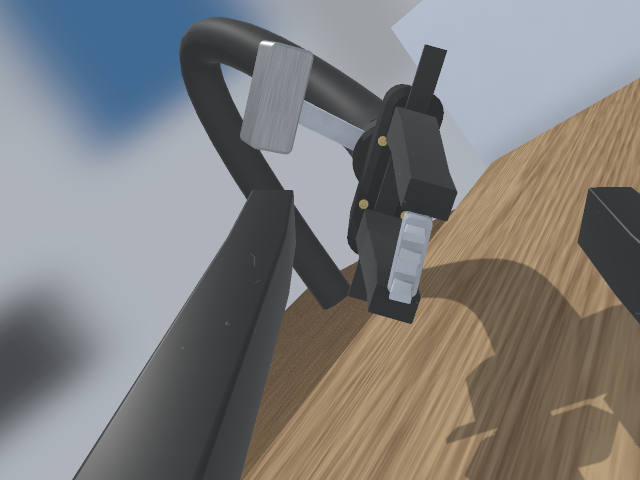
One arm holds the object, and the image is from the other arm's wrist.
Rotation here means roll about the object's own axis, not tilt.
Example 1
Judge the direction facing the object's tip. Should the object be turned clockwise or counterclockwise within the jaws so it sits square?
Clockwise
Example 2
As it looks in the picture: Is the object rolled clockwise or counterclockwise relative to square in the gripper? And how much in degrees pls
Counterclockwise, 5 degrees
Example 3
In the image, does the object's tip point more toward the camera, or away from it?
Toward
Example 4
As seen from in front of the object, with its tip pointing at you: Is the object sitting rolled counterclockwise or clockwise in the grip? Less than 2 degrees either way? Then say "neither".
Counterclockwise
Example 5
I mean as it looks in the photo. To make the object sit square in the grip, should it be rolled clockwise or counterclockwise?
Clockwise
